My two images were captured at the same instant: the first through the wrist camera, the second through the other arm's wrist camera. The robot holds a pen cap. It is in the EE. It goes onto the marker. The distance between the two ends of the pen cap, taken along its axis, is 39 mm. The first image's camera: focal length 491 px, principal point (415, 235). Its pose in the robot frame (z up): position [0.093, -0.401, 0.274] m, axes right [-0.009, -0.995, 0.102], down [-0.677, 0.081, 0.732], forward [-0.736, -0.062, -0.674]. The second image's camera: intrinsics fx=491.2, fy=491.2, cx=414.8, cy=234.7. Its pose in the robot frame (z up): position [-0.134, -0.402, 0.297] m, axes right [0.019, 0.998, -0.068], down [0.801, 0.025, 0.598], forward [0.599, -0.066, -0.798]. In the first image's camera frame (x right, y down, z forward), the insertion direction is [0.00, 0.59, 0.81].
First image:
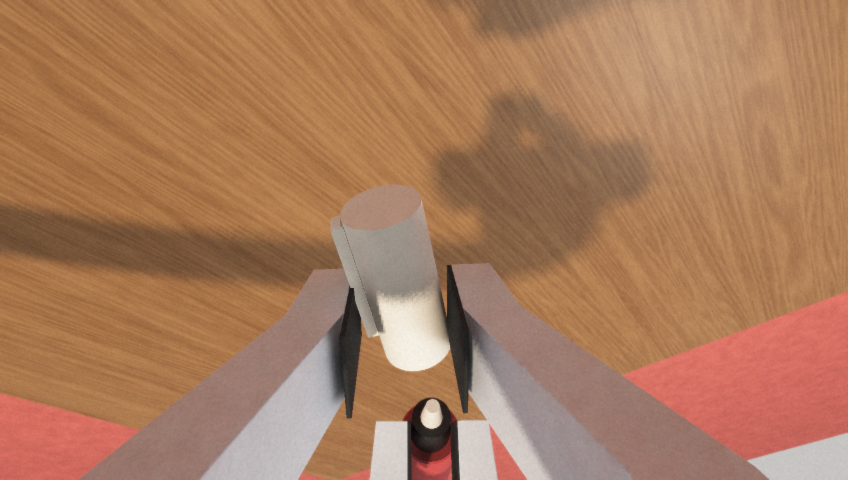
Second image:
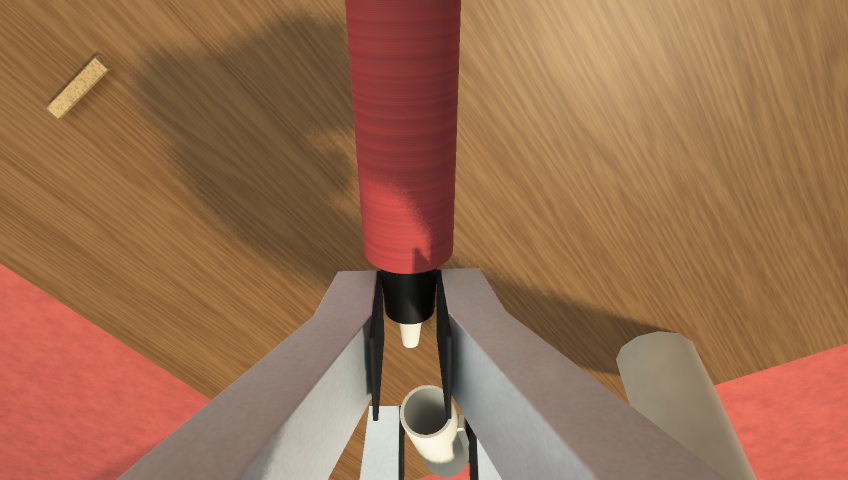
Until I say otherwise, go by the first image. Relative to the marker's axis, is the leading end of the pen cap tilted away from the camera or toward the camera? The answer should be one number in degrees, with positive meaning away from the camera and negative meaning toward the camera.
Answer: -18
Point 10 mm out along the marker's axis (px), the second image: (411, 371)
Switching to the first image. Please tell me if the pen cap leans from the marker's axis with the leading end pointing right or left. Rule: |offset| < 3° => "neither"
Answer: Right
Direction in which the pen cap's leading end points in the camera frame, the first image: [0.19, 0.80, 0.56]
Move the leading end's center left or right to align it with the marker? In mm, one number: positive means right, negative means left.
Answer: 4.6
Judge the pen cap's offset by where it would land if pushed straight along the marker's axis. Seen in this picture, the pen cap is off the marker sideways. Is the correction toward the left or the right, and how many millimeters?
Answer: Toward the right, 4.6 mm
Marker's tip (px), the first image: (432, 406)
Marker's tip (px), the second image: (410, 342)
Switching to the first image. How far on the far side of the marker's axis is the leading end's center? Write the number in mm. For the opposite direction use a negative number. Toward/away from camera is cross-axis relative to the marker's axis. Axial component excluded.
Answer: 4.7
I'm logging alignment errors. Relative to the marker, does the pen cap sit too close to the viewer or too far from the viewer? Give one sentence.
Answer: It sits too far from the viewer.
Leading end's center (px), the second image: (426, 410)
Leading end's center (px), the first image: (418, 344)
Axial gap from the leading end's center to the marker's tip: 30.9 mm
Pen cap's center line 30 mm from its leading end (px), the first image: (390, 243)
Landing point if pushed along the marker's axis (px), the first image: (417, 388)
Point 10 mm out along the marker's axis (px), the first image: (433, 394)
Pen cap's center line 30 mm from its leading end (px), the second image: (442, 444)
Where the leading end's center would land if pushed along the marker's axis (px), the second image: (426, 328)
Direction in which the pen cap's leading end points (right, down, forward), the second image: [-0.19, -0.64, -0.75]
